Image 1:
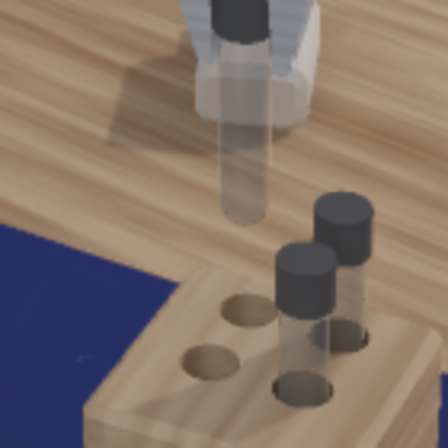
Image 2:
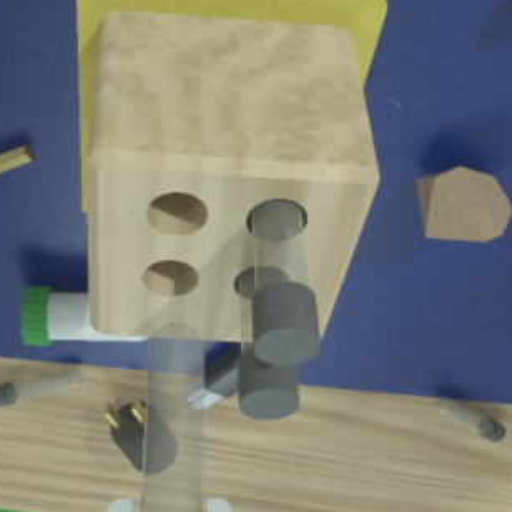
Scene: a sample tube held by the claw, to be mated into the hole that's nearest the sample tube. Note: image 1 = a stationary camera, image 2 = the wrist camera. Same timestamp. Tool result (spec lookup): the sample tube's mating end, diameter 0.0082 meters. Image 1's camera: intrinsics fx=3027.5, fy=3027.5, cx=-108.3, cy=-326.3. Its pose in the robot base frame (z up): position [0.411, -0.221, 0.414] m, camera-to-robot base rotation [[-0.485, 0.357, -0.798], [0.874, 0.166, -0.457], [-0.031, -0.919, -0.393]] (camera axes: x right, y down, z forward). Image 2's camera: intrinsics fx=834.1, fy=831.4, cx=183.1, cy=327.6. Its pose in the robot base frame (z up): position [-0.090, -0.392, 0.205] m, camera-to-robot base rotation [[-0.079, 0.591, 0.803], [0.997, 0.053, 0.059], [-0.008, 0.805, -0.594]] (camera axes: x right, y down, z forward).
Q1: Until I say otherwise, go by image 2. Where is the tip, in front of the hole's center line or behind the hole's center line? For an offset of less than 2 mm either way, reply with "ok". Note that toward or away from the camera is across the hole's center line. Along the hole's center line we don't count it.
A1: Behind
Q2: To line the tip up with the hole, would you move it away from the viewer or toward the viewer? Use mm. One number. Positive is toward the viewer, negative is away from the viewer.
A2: 3.8
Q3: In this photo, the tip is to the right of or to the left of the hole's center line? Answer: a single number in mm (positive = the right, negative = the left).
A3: 0.3
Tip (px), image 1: (244,221)
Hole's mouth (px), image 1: (248,310)
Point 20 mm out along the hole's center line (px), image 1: (250,210)
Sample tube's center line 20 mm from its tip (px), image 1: (244,118)
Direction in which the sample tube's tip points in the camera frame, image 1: [0.05, 0.92, 0.40]
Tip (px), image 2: (177,328)
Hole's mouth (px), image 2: (177,214)
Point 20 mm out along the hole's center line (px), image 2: (175,311)
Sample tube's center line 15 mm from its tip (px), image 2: (174,414)
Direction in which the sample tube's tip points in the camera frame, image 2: [0.02, -0.81, 0.58]
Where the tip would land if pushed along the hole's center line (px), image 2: (178,230)
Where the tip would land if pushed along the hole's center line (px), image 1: (242,322)
